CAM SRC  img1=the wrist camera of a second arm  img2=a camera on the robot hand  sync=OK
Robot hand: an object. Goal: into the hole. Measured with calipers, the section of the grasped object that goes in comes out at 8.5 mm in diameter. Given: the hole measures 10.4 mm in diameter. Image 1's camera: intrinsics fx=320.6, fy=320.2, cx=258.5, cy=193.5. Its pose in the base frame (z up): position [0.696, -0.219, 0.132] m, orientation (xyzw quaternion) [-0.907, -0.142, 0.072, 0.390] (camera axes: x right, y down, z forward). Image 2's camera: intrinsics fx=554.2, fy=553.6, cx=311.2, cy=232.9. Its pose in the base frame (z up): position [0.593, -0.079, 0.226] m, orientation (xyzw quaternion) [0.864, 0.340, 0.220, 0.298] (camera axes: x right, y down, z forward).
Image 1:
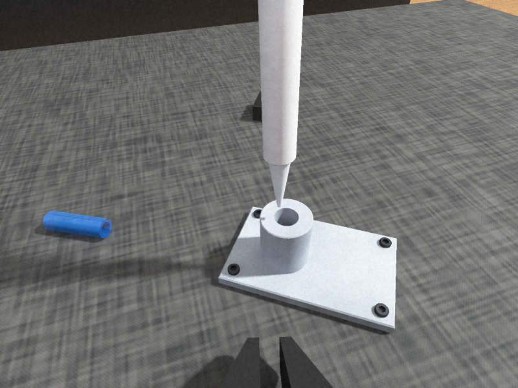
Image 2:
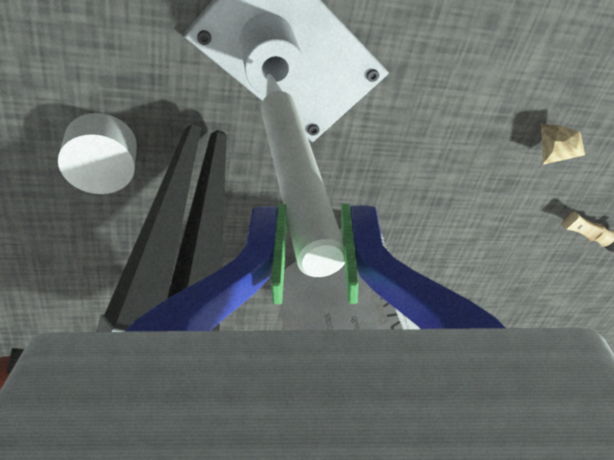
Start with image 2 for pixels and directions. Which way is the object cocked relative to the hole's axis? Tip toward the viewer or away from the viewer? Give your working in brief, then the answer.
If it were straight, the object would be seen about 27° from end-on
It's seen about 25° from end-on
Its tail end leans 27 - 25 = 2° toward the viewer, so its tip points away from the viewer
Final answer: away

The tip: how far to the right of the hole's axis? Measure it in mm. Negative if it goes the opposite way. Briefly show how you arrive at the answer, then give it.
Tip at (269, 76), hole at (275, 69)
Gap along the axis ≈ 7.1 mm
Pushed straight in, it lands at (266, 67)
Its miss has a component of 7.5 px to the left
Scale that way ≈ 2.67 px/mm
Offset = 7.5 / 2.67 = 2.8 mm
Final answer: -2.8

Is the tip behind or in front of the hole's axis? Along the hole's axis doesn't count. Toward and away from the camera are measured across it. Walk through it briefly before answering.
Image 2: tip at (269, 76), hole at (275, 69)
Image 1: tip at (279, 205), hole at (286, 216)
Let g be the gap along the axis, d the offset away from image 2's camera, and s the offset to the right in image 2
s ≈ -2.8 mm
In image 2 it looks 1.6 mm out along the axis: 0.45 g + 0.89 d + 0.01 s = 1.6
In image 1 it looks 4.2 mm out along the axis: 0.68 g - 0.51 d + 0.53 s = 4.2
Solving: g = 7.1 mm, d = -1.7 mm
Final answer: in front

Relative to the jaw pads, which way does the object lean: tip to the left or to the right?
left

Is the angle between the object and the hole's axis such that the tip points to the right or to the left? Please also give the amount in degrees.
left, 1 degree

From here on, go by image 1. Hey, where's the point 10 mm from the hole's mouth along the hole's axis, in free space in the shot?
(287, 199)

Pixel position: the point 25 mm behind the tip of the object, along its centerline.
(279, 154)

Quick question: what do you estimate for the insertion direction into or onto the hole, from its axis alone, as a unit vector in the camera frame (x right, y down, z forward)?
[0.02, 0.73, 0.69]

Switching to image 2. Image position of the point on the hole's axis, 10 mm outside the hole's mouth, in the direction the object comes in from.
(278, 81)

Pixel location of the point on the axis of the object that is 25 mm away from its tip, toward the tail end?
(278, 107)

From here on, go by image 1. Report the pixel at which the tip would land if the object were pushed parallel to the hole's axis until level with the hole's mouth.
(278, 217)

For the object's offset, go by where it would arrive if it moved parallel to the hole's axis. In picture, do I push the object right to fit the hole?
Yes

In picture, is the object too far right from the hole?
No
